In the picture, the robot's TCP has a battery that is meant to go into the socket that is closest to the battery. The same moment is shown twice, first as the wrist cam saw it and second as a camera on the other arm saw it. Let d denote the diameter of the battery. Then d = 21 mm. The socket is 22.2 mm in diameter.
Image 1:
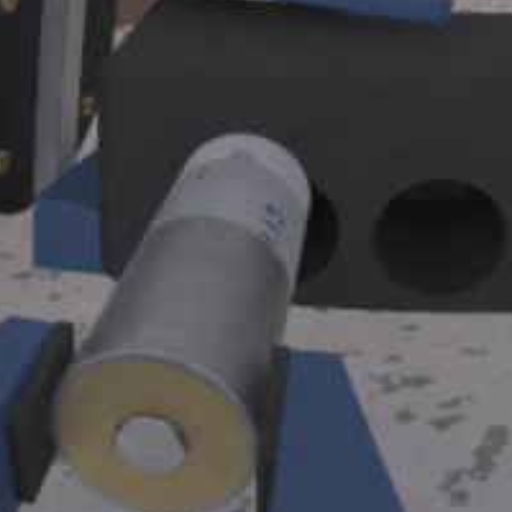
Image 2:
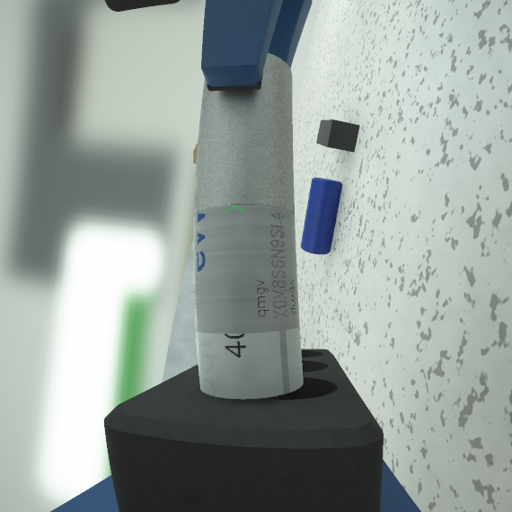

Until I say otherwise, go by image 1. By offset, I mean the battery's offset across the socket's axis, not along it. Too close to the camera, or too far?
Too close.
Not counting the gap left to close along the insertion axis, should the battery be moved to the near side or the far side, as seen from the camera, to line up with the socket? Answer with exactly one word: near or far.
far
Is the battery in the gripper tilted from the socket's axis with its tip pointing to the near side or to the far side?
Far side
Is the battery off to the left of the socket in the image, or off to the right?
It's off to the left.
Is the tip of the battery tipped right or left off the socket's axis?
Right
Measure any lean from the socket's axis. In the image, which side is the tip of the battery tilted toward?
Right
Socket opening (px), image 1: (271, 230)
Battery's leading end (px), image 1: (244, 194)
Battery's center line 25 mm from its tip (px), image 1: (220, 257)
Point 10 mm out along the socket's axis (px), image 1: (266, 258)
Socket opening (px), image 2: (285, 386)
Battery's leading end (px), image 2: (251, 386)
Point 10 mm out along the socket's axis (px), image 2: (285, 340)
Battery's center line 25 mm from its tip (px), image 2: (245, 264)
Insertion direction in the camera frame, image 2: [0.00, 0.99, -0.15]
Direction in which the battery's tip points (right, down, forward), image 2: [0.06, 0.99, -0.12]
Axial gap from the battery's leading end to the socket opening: 0.8 mm
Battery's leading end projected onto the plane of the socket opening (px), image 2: (252, 390)
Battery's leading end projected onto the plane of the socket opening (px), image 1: (245, 192)
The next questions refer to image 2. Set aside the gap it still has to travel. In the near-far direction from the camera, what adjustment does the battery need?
Move it farther from the camera.
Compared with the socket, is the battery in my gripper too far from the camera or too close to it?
It's too close to the camera.
